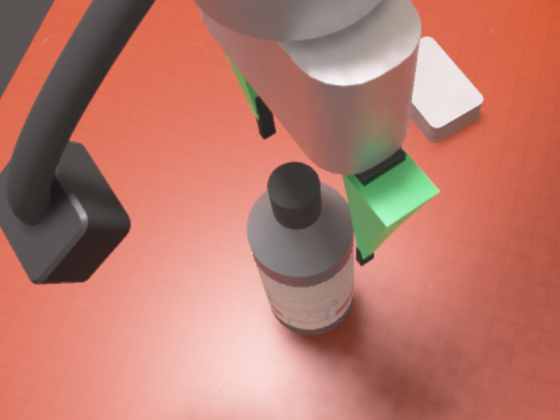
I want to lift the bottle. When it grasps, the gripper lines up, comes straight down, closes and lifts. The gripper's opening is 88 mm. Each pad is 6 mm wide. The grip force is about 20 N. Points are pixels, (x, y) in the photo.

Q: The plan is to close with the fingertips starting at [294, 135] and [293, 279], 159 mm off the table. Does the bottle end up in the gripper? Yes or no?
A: Yes
